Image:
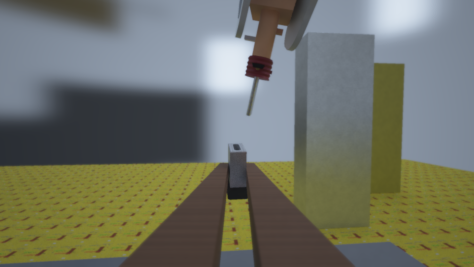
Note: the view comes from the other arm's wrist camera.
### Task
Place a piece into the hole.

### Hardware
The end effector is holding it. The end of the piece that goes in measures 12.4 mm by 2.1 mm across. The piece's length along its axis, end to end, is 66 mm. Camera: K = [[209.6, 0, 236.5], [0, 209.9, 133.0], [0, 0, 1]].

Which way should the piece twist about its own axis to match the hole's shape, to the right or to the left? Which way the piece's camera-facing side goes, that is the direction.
right

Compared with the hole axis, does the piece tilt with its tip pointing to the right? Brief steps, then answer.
Tip at [248, 114]
50 mm back along its center line: [270, 15]
If it were straight, that would be at [250, 13]
The difference has a component of 20.3 px to the right
At about 2.03 px/mm, that's 20.3 / 2.03 = 10.0 mm
Its rear end leans asin(10.0 / 50) = 12° that way, so its tip points to the left
Final answer: no

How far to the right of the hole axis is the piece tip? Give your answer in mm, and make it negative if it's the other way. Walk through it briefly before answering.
Tip at [248, 114], hole at [236, 147]
Gap along the axis ≈ 19.6 mm
Pushed straight in, it lands at [248, 149]
Its miss has a component of 11.8 px to the right
Scale that way ≈ 1.75 px/mm
Offset = 11.8 / 1.75 = 6.7 mm
Final answer: 6.7

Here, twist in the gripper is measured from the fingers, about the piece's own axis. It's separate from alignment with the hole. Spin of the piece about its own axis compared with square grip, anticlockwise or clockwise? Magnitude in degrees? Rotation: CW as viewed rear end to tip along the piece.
clockwise, 14°
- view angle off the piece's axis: 84°
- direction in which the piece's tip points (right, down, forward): [-0.20, 0.96, 0.20]
